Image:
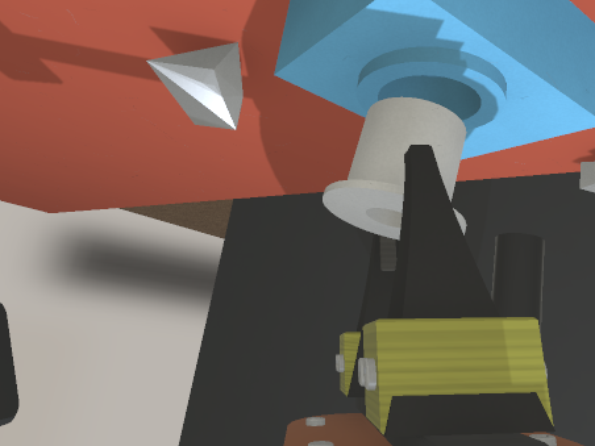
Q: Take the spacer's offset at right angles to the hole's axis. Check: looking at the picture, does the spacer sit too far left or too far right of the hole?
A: Too far left
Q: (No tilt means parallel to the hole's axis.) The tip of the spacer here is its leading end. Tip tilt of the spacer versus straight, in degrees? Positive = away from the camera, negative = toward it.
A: +5°
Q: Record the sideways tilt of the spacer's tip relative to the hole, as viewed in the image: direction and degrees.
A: Right, 6°
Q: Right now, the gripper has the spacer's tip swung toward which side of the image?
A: Right
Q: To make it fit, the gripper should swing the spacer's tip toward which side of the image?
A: Left
